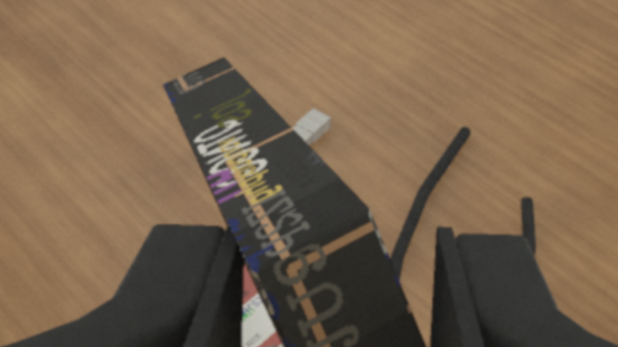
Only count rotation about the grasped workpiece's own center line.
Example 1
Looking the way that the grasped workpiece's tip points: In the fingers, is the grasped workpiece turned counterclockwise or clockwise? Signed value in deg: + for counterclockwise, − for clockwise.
25

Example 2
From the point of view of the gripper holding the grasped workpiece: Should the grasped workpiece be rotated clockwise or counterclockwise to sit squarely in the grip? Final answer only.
Clockwise
